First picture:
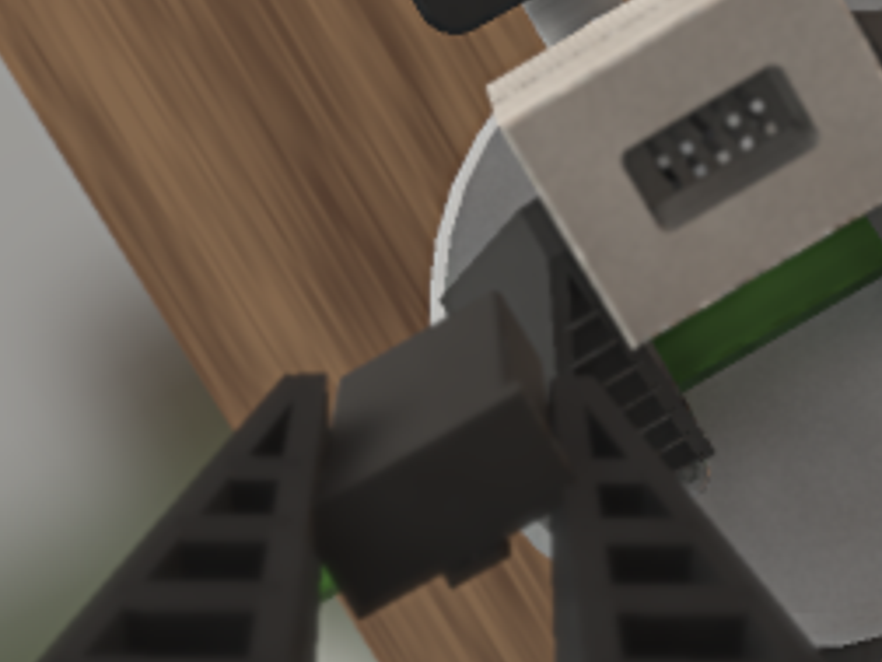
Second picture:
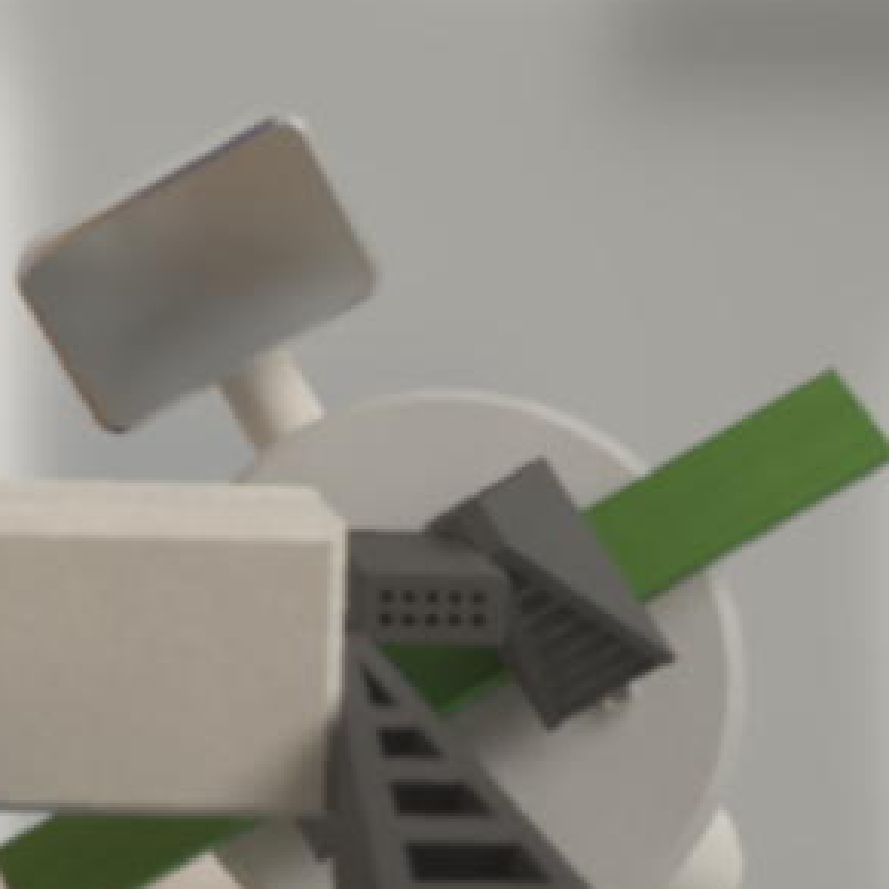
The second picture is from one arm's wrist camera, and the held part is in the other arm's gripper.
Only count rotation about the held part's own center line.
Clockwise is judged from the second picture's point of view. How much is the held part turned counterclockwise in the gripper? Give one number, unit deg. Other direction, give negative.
-31.3
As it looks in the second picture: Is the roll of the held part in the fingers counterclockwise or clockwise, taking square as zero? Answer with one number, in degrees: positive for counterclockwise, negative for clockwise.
-31.3
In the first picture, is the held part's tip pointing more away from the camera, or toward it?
away
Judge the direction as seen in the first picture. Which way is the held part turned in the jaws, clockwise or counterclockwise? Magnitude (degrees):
31.3° counterclockwise
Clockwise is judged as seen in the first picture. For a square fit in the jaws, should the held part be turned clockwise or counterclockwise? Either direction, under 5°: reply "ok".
clockwise
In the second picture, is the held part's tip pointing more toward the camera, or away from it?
toward
